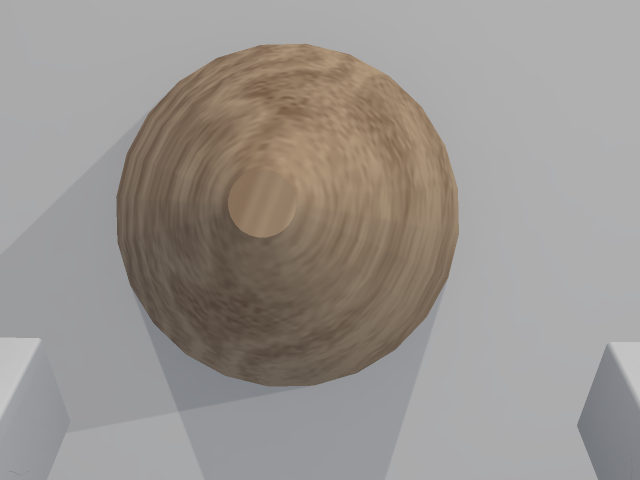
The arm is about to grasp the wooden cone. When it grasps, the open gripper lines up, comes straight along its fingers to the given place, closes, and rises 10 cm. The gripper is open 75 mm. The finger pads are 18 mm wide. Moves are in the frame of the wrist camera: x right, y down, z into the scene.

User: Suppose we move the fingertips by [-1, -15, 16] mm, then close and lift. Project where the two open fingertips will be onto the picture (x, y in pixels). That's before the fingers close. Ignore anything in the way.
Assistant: [92, 269] and [547, 272]

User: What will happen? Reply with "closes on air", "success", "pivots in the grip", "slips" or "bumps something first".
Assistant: slips
